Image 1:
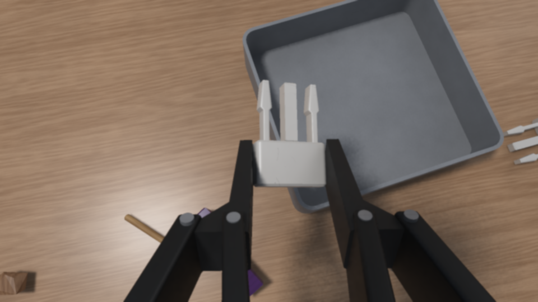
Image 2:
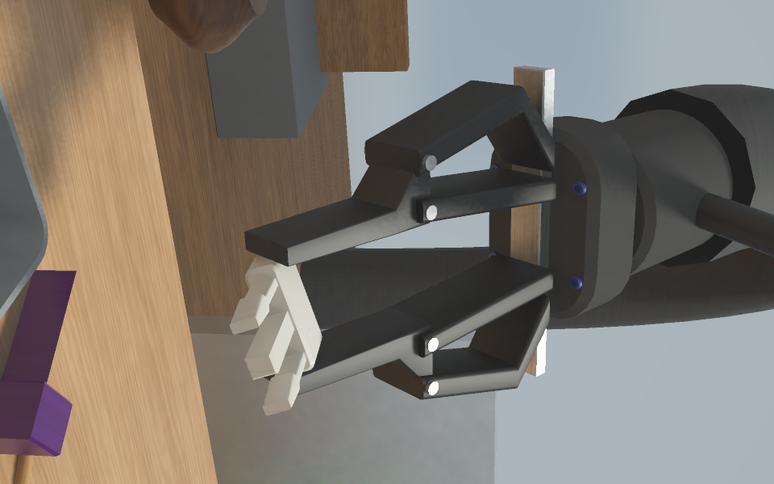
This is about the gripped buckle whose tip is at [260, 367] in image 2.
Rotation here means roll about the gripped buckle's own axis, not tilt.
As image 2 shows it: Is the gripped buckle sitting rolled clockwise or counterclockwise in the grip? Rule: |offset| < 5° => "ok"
counterclockwise
